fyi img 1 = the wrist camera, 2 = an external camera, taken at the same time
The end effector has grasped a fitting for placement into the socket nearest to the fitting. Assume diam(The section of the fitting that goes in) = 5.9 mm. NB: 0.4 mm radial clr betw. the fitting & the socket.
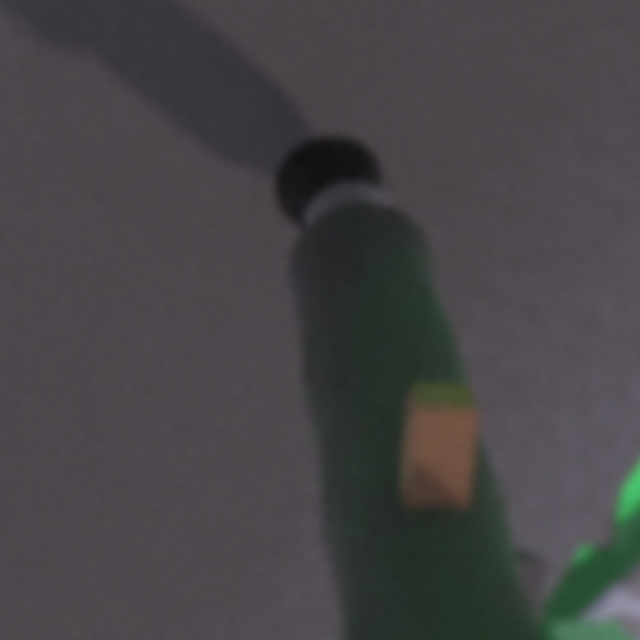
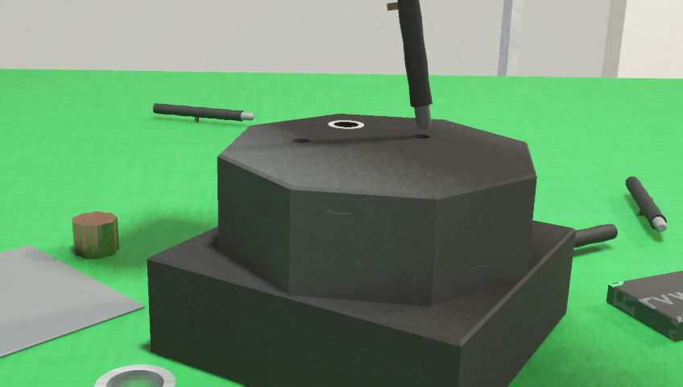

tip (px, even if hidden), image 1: (349, 219)
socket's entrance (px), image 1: (328, 184)
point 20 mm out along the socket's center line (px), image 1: (370, 359)
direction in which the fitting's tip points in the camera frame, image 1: [0.00, -0.49, 0.87]
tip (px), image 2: (424, 128)
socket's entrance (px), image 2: (421, 136)
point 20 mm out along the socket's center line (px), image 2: (424, 84)
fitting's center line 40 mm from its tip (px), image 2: (411, 23)
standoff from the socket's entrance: 3.1 mm
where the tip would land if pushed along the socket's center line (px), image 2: (424, 136)
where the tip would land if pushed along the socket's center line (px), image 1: (343, 195)

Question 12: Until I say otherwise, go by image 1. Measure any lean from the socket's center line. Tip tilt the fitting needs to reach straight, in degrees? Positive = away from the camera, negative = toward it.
-10°

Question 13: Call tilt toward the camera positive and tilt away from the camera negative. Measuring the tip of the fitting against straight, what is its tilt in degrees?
-10°

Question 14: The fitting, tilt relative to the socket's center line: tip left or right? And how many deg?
right, 1°

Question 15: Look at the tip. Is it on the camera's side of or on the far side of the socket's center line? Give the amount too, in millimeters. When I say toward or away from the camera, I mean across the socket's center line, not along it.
far side, 1.0 mm

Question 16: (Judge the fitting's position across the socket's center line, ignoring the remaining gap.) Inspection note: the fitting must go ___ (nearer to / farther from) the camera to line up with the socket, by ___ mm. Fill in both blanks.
Nearer to, 1.0 mm
